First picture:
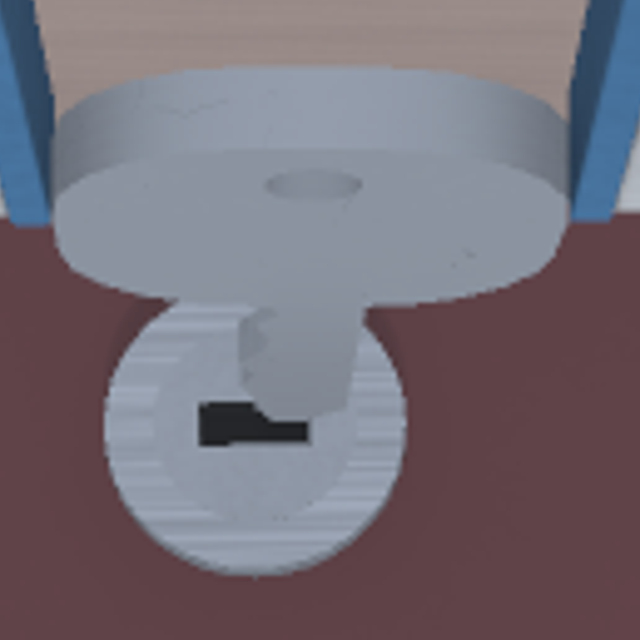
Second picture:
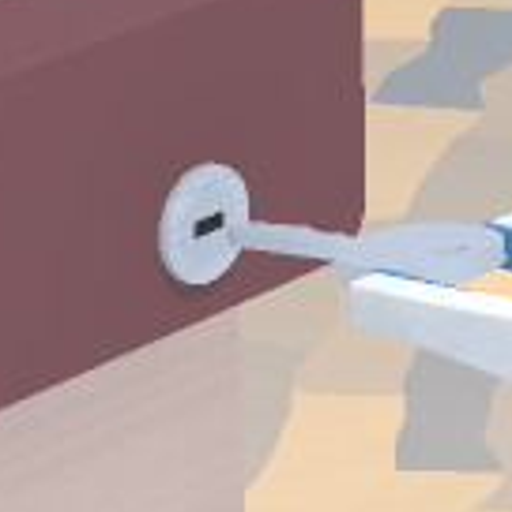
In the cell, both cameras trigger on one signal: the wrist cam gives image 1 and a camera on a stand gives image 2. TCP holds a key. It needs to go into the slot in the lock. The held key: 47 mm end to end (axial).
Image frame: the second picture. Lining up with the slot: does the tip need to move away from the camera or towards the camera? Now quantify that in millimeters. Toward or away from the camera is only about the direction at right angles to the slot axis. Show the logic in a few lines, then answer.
The second picture: tip at (232, 231), slot at (208, 225)
The first picture: tip at (288, 401), slot at (254, 423)
Let g be the gap along the axis, d the offset away from the second picture's camera, and s the offset downward in the second picture
s ≈ -0.1 mm
In the second picture it looks 3.6 mm out along the axis: 0.78 g + 0.63 d = 3.6
In the first picture it looks 2.0 mm across the axis (right is positive): -0.87 d + 0.5 s = 2.0
Solving: g = 6.5 mm, d = -2.4 mm
Answer: away, 2.4 mm
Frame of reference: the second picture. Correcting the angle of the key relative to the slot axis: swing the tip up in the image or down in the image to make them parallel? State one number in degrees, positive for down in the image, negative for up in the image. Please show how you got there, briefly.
Tip at (232, 231)
30 mm back along its center line: (386, 252)
If it were straight, that would be at (392, 276)
The difference has a component of 22.0 px up in the image
At about 7.05 px/mm, that's 22.0 / 7.05 = 3.1 mm
Its rear end leans asin(3.1 / 30) = 6° that way, so its tip points down in the image
Answer: -6
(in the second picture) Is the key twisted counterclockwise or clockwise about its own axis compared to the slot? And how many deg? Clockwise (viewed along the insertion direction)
clockwise, 1 degree
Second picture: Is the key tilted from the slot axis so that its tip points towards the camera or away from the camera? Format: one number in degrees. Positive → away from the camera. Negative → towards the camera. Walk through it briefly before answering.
If it were straight, the key would be seen about 51° from end-on
It's seen about 47° from end-on
Its rear end leans 51 - 47 = 4° towards the camera, so its tip points away from the camera
Answer: +4
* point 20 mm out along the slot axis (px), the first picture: (246, 285)
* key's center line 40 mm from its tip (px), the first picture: (311, 168)
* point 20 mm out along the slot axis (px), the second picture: (311, 254)
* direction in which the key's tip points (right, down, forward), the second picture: [-0.70, -0.11, 0.70]
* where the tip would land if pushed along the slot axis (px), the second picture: (198, 221)
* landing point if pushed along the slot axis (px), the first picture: (289, 442)
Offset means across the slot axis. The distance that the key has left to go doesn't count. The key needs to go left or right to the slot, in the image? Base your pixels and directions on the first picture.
Left
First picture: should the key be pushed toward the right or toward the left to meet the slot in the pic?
toward the left
